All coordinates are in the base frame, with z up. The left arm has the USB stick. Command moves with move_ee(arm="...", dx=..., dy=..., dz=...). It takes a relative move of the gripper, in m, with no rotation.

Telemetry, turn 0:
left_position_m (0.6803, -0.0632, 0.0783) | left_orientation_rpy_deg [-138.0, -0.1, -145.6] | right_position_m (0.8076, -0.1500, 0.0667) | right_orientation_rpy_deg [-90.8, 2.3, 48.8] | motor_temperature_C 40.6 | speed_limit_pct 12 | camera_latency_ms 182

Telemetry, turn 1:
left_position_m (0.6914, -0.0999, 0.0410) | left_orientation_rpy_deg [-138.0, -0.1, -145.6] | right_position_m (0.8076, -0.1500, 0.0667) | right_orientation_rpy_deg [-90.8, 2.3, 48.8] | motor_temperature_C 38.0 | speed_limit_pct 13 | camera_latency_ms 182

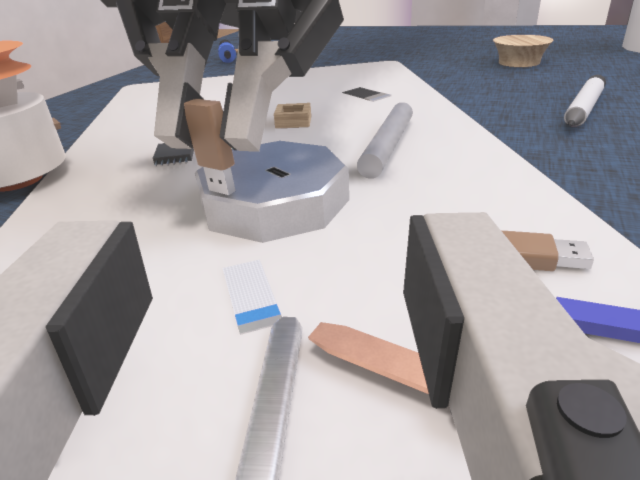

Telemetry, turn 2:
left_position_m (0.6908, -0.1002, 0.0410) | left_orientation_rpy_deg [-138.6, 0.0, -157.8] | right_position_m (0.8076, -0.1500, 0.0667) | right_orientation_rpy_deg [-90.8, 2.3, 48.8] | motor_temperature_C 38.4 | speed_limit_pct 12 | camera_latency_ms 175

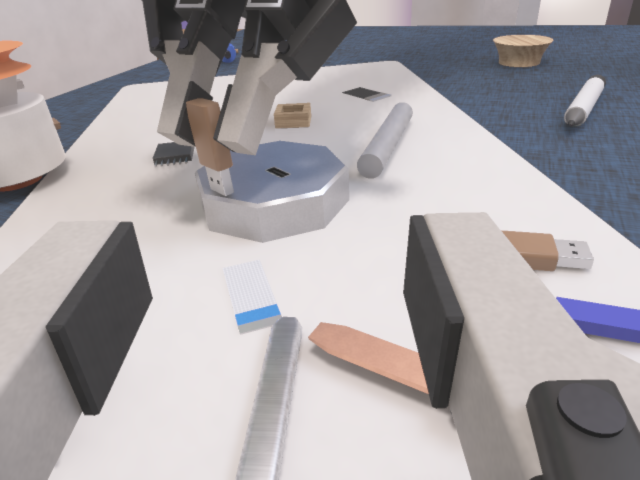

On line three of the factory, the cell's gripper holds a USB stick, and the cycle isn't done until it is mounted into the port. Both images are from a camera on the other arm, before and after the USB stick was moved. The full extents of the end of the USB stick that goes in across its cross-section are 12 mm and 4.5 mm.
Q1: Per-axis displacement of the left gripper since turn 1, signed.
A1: (-0.0006, -0.0003, 0.0000)
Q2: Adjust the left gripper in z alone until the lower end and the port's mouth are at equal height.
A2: move_ee(arm="left", dx=0.0000, dy=0.0000, dz=-0.0004)
